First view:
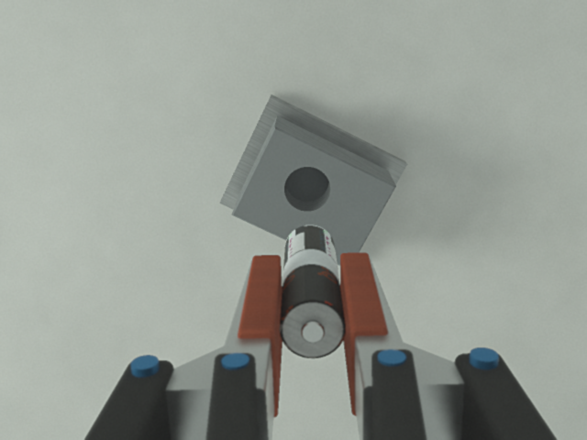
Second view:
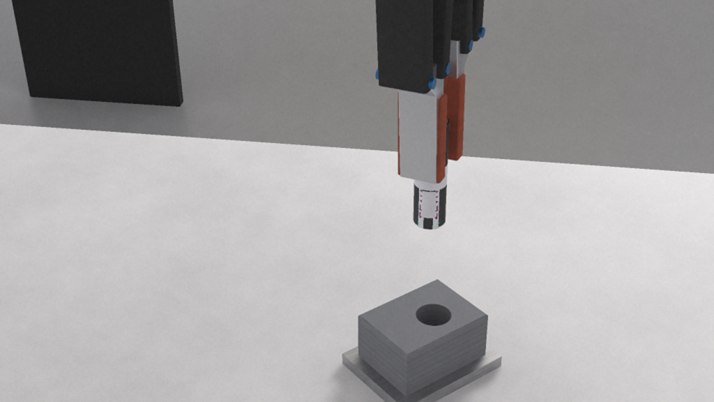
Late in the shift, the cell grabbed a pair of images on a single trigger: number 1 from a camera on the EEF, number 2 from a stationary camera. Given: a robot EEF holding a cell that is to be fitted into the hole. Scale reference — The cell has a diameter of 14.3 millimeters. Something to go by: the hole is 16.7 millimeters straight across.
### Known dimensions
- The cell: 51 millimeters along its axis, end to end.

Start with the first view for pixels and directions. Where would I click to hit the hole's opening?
(307,189)
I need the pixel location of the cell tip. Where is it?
(309,248)
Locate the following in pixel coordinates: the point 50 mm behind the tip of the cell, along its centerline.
(312,330)
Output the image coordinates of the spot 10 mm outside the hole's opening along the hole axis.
(307,196)
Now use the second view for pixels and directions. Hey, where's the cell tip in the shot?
(429,221)
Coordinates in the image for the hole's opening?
(433,314)
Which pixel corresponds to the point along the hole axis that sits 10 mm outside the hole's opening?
(434,297)
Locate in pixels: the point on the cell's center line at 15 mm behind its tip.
(430,192)
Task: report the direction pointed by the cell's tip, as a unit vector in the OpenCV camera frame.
[0.01, 0.85, 0.52]
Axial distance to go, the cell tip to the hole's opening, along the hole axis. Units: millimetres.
50.9 mm
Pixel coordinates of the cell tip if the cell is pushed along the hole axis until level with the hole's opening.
(426,313)
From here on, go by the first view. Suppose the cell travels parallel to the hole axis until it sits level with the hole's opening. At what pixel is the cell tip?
(308,198)
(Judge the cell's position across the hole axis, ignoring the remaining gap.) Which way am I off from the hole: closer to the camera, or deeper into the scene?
Deeper into the scene.
